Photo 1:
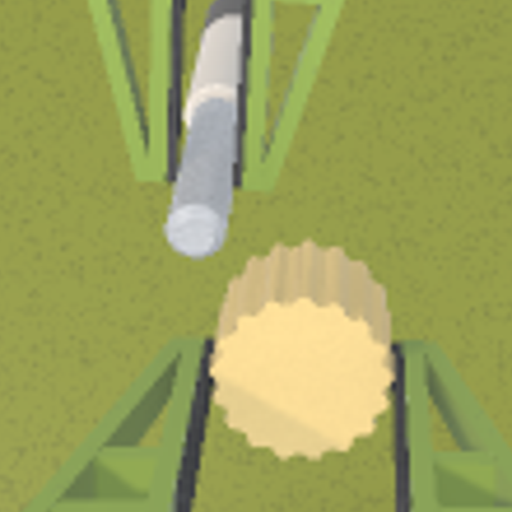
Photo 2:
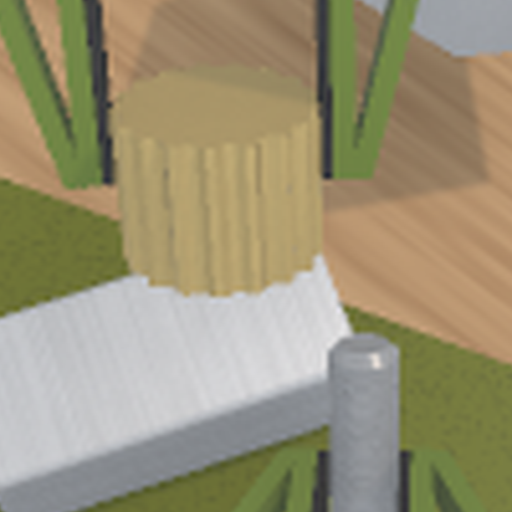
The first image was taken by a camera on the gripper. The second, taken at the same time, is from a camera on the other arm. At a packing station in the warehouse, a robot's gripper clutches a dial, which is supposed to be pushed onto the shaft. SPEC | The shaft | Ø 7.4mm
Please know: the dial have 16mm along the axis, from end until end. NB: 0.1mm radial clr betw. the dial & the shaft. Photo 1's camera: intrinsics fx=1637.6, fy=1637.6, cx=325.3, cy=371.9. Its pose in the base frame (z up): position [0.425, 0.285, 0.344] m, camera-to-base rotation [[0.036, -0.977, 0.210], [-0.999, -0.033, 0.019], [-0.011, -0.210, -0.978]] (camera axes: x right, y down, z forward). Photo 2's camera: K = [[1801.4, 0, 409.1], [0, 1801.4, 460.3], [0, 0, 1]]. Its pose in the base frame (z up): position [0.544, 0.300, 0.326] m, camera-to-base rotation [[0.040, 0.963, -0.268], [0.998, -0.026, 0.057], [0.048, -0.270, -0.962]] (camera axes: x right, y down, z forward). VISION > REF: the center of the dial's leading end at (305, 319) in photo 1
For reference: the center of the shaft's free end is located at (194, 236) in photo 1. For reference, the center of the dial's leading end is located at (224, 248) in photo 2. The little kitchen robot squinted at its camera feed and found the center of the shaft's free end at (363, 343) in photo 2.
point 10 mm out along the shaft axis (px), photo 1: (186, 277)
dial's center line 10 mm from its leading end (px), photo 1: (303, 356)
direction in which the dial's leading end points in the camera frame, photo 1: [0.02, -0.46, 0.89]
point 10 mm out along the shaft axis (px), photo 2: (363, 252)
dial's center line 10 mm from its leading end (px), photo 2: (218, 159)
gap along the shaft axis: 8.1 mm
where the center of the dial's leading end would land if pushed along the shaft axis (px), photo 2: (227, 320)
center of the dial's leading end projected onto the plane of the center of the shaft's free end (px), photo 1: (308, 284)

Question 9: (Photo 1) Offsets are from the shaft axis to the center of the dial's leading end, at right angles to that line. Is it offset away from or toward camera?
Away

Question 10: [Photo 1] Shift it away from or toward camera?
Toward

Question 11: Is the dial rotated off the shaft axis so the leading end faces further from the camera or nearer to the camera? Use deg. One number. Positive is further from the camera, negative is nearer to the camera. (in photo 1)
6

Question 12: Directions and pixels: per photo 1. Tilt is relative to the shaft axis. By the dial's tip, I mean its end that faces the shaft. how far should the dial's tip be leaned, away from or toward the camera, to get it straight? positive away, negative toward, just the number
-6°

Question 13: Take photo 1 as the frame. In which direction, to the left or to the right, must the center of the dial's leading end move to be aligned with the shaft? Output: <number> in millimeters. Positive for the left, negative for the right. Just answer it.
14.7

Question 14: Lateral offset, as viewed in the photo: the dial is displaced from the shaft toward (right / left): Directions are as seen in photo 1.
Right

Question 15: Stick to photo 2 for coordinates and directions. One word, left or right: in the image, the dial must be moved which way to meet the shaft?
right

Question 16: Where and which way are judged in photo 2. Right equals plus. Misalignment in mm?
-14.0 mm
